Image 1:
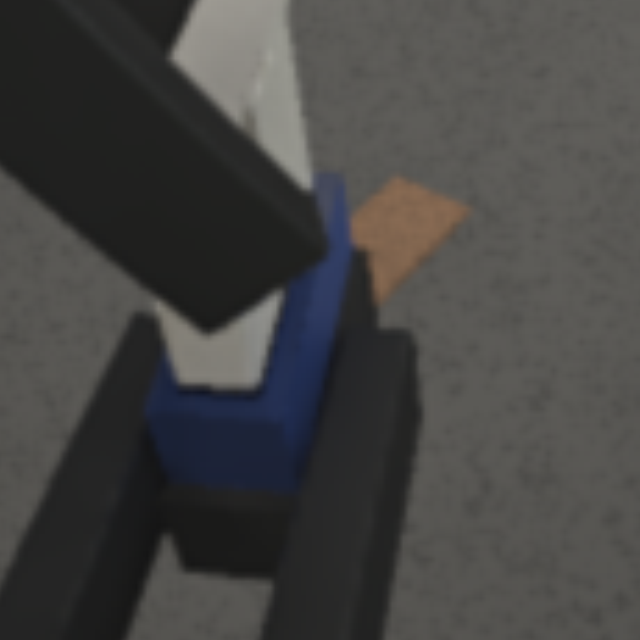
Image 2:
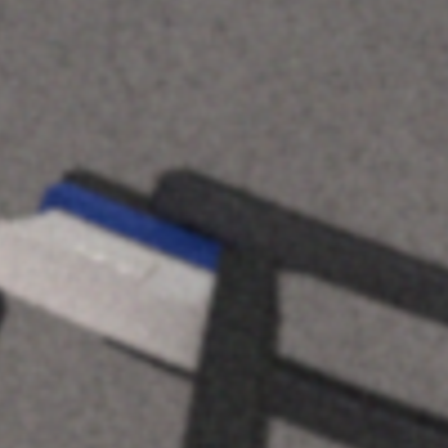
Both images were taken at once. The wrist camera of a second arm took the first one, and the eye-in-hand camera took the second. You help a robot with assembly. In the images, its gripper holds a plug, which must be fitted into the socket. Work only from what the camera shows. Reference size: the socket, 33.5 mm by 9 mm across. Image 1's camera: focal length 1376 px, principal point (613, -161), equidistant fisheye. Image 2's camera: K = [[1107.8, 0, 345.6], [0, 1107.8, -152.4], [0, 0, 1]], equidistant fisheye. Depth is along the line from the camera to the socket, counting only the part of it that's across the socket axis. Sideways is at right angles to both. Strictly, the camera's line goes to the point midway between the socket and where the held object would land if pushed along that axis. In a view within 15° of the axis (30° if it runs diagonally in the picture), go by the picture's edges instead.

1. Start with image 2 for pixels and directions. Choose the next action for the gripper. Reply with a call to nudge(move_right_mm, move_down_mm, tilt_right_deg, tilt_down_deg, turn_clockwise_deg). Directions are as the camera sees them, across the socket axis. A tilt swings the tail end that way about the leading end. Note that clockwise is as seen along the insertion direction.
nudge(0.0, 0.1, 0, 0, 0)
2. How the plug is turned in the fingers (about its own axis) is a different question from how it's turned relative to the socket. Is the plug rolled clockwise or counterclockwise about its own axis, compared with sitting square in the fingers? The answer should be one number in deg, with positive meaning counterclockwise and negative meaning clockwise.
-21
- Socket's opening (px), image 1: (250, 282)
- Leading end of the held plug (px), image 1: (249, 275)
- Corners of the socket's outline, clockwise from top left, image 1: (242, 183), (316, 186), (260, 400), (174, 393)
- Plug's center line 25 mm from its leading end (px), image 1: (210, 89)
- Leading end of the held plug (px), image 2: (137, 271)
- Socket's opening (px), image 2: (138, 270)
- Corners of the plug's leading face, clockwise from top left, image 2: (54, 208), (241, 285), (223, 332), (37, 255)
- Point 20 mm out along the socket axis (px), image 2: (109, 289)
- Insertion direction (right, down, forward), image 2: [0.03, 0.23, 0.97]
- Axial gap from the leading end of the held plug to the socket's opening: 1.2 mm
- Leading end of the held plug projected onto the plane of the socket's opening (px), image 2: (138, 270)
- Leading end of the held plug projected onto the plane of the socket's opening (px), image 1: (251, 282)
